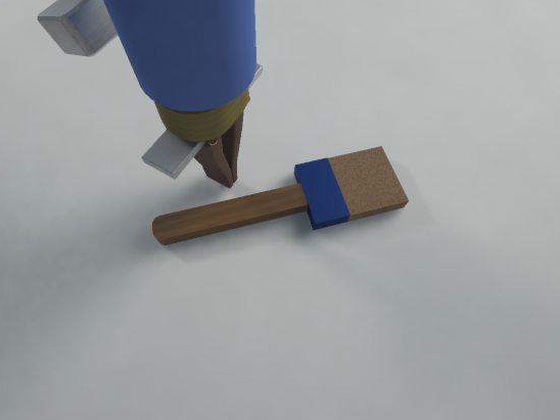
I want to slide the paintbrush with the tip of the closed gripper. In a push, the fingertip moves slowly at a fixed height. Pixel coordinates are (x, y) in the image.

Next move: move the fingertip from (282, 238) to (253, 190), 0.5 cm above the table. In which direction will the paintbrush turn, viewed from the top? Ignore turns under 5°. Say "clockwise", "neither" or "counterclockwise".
clockwise

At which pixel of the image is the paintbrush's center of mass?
(304, 196)

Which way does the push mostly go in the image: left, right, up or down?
up
